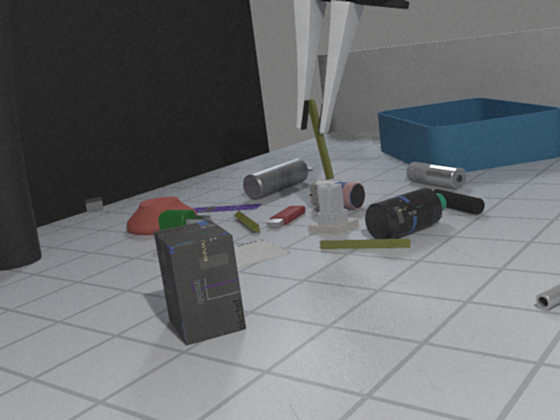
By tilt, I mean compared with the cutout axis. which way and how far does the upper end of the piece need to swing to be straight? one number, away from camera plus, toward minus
-19°
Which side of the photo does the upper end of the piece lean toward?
The left.
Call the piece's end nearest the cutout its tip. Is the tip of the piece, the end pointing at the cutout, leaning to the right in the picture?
Yes
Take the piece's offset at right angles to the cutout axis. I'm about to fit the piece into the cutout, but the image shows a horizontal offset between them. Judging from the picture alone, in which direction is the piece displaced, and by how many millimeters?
Right, 1.7 mm.
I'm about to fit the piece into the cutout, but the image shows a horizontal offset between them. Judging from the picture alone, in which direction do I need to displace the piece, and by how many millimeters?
Left, 1.7 mm.
